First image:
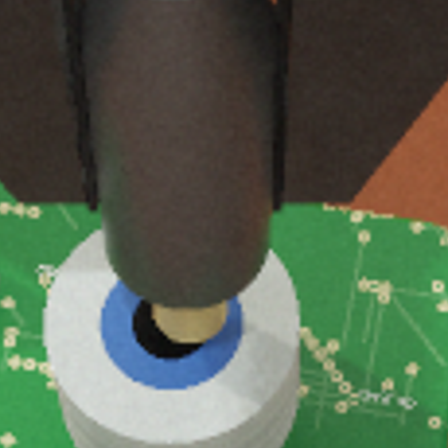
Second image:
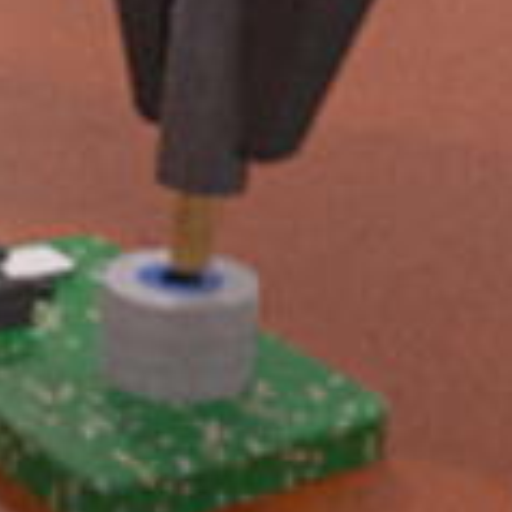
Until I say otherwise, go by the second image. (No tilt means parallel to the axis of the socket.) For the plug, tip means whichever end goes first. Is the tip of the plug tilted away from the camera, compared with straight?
No

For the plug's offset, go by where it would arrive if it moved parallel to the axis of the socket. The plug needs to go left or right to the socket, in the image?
Left

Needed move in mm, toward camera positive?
-1 mm

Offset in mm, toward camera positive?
1 mm

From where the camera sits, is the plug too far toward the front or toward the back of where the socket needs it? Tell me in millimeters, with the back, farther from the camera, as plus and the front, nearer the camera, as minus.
-1 mm

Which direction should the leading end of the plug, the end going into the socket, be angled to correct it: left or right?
right

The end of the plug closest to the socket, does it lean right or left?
It leans left.

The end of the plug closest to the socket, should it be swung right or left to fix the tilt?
It should be swung right.
